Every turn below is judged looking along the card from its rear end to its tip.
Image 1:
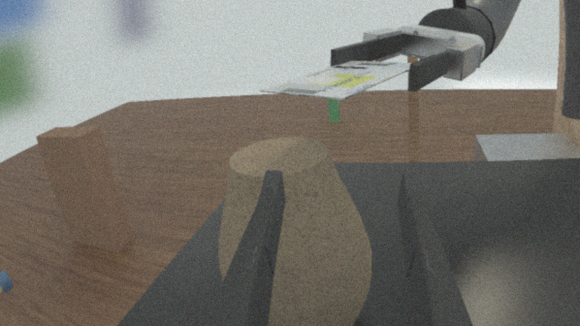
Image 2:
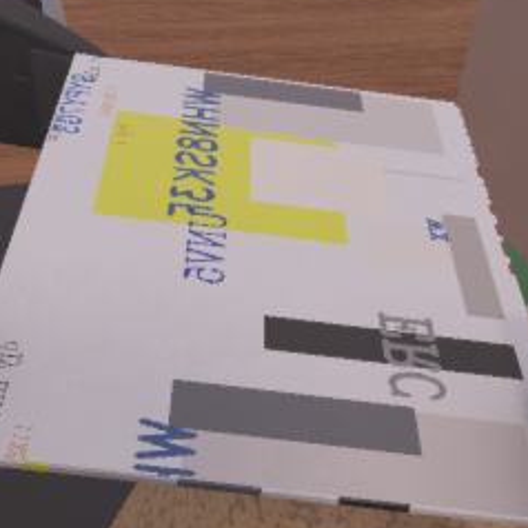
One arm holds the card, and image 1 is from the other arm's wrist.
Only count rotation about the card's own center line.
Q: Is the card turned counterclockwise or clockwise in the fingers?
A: Clockwise
